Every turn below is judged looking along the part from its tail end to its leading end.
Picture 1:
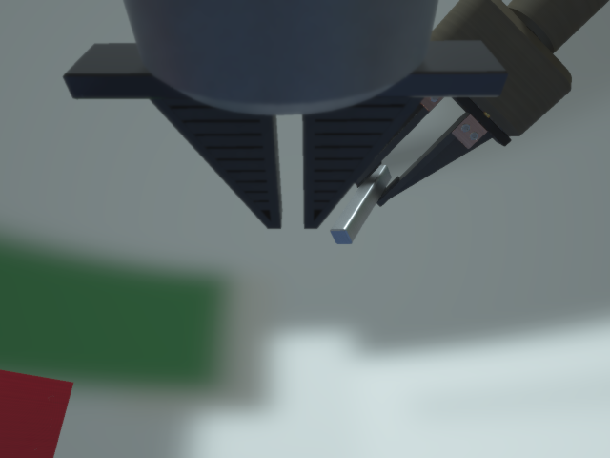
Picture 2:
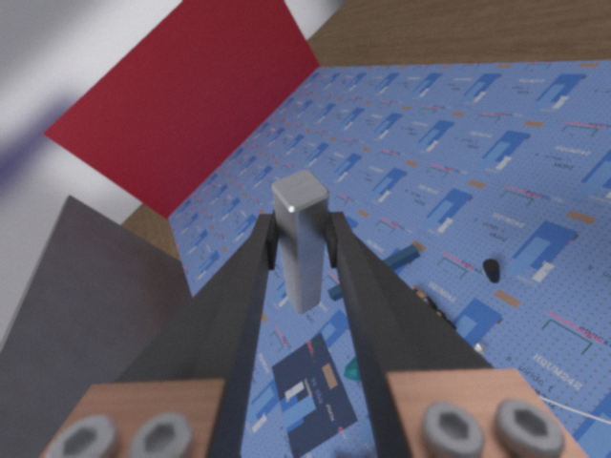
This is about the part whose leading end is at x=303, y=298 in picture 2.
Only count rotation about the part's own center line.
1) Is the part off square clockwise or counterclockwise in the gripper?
Counterclockwise
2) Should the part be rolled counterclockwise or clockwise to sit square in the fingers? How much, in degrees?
30° clockwise
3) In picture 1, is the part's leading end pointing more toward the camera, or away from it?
Toward
